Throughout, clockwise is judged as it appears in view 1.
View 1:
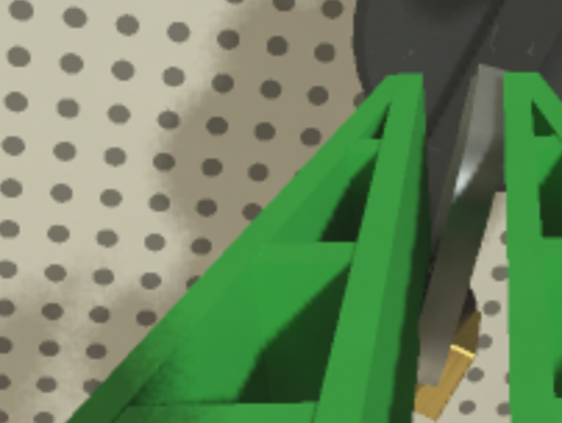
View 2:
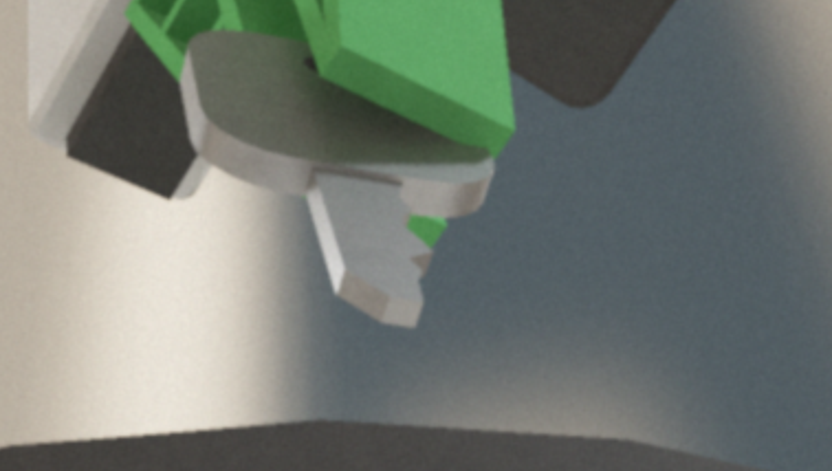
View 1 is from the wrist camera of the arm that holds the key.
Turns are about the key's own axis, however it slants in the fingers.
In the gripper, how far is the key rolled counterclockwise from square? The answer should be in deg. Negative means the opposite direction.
-16
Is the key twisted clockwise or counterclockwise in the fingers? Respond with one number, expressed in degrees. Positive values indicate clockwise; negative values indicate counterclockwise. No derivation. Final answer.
16
